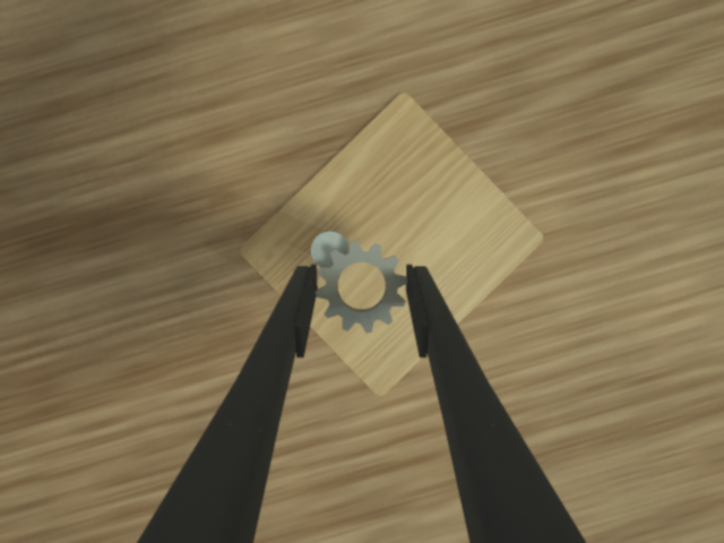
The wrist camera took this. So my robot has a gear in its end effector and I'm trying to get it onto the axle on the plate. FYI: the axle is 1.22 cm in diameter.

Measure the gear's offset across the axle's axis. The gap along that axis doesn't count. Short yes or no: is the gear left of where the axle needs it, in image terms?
No

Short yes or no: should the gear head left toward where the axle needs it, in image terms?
Yes

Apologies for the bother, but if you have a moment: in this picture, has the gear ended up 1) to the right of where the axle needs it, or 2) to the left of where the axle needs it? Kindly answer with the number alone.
1

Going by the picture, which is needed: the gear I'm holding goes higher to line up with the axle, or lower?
higher
